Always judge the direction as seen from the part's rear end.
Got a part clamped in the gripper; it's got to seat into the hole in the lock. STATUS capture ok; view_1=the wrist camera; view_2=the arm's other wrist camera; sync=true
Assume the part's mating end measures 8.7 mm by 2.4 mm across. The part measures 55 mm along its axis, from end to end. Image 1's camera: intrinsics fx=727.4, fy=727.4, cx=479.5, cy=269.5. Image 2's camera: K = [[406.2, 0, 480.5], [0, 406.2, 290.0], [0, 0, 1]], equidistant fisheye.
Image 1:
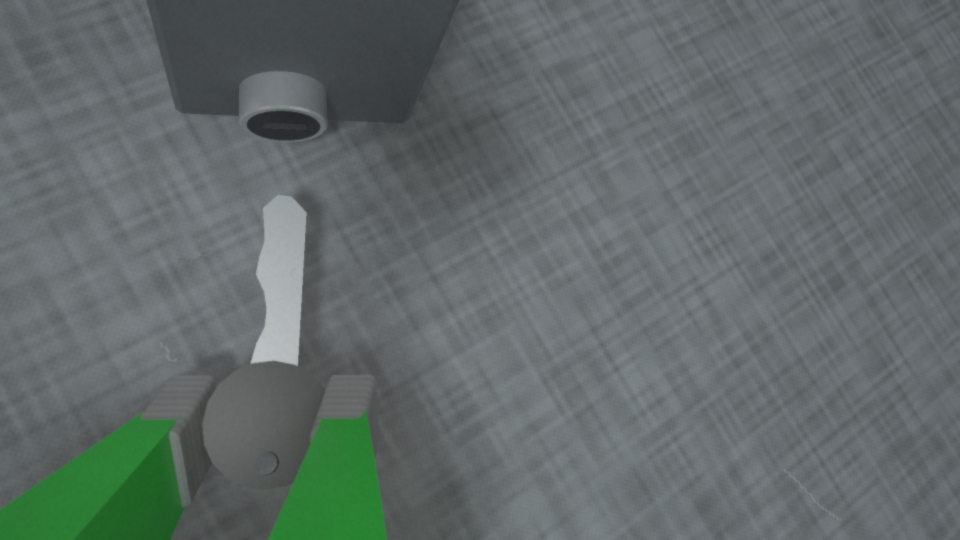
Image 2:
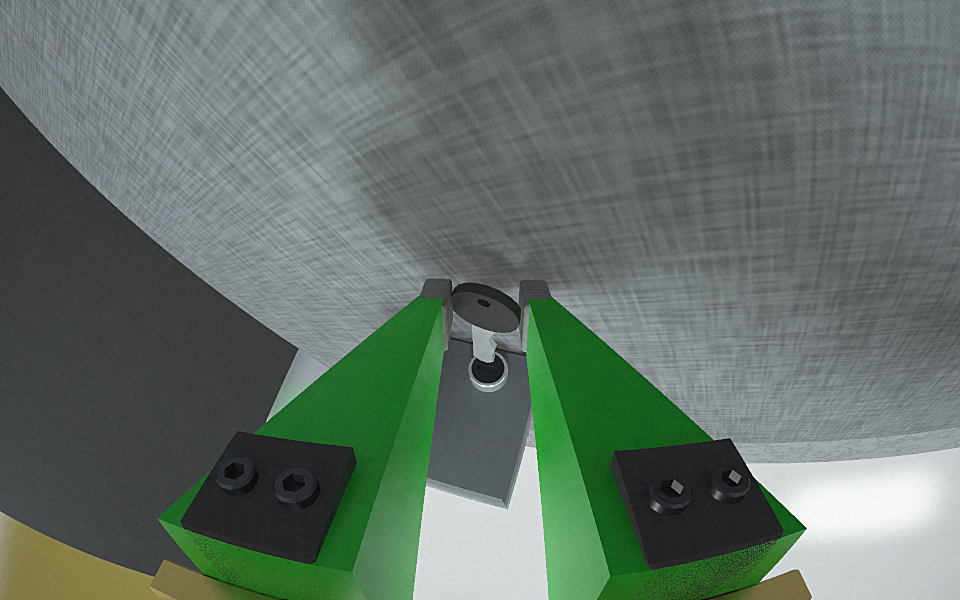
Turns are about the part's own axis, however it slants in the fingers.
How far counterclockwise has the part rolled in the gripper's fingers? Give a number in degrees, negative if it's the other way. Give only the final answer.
-19
